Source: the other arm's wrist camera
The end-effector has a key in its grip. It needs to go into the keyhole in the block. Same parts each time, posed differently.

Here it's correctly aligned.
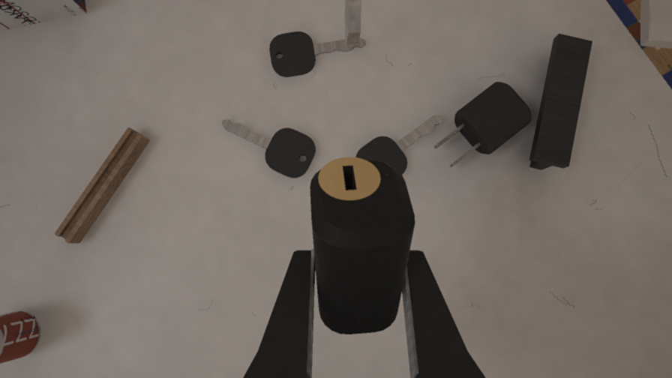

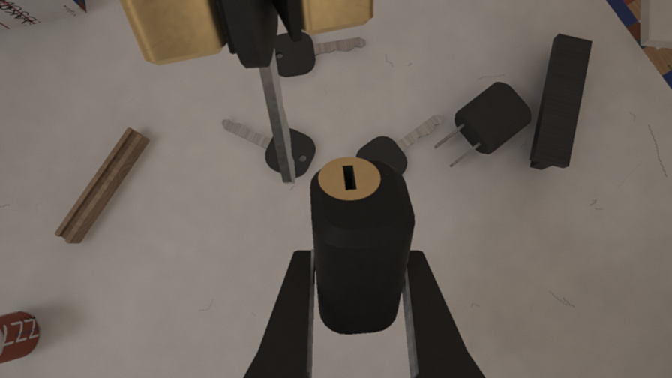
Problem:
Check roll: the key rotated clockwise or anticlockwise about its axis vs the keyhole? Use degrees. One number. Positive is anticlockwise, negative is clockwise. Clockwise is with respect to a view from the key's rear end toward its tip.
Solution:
-4

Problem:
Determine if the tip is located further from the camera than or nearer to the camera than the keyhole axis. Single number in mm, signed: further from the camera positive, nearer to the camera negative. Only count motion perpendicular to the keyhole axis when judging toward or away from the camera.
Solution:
0

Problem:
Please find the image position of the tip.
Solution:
[290, 180]

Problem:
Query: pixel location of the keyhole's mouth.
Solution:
[349, 177]

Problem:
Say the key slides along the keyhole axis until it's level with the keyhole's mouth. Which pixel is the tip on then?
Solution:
[290, 181]

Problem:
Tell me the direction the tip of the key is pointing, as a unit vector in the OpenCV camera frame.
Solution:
[0.06, 0.69, 0.72]

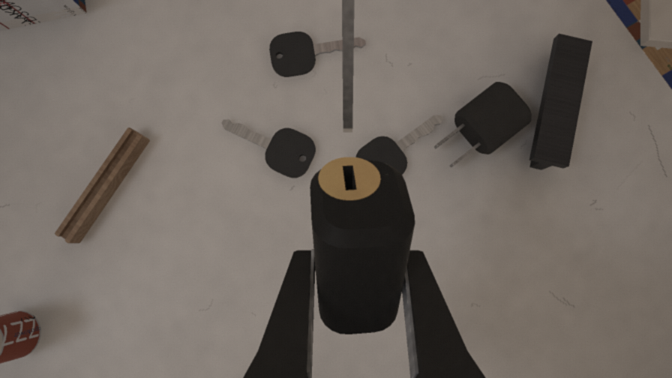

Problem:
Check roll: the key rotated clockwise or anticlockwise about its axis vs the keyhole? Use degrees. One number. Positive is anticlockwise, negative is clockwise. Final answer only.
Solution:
-6

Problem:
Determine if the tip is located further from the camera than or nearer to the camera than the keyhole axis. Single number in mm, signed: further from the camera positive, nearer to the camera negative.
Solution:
4

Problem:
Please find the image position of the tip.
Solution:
[347, 129]

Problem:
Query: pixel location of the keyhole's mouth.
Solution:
[349, 177]

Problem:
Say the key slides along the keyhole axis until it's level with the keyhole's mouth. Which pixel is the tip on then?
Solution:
[347, 165]

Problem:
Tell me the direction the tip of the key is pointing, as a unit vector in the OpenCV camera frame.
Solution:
[0.02, 0.67, 0.74]

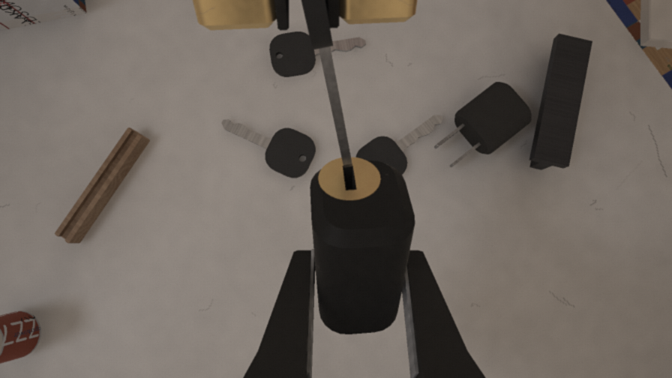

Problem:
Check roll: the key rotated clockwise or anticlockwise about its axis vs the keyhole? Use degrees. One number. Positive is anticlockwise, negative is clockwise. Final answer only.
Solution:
1

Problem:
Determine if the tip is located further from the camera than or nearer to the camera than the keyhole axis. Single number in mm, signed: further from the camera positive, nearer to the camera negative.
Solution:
2

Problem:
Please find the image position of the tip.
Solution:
[347, 163]

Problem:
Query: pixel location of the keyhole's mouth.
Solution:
[349, 177]

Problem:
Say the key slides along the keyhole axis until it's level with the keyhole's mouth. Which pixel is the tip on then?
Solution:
[347, 170]

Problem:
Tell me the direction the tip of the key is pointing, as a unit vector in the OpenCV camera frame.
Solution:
[0.16, 0.68, 0.72]

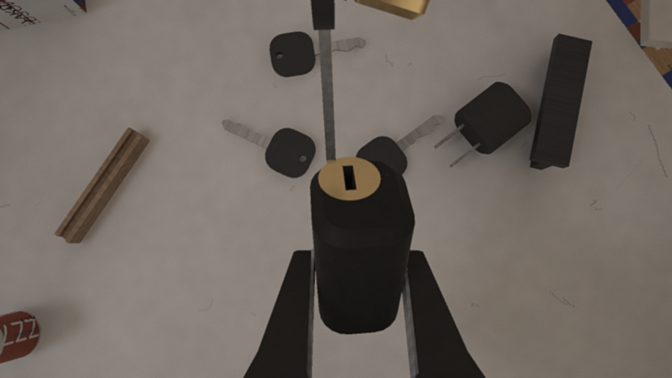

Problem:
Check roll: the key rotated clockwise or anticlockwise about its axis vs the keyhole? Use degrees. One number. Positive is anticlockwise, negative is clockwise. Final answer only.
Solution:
-2

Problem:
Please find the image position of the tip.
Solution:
[331, 159]

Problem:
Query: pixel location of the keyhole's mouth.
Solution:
[349, 177]

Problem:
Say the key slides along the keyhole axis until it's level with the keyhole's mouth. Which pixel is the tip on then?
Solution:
[331, 177]

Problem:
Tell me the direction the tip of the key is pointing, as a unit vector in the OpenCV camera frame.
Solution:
[0.03, 0.70, 0.72]
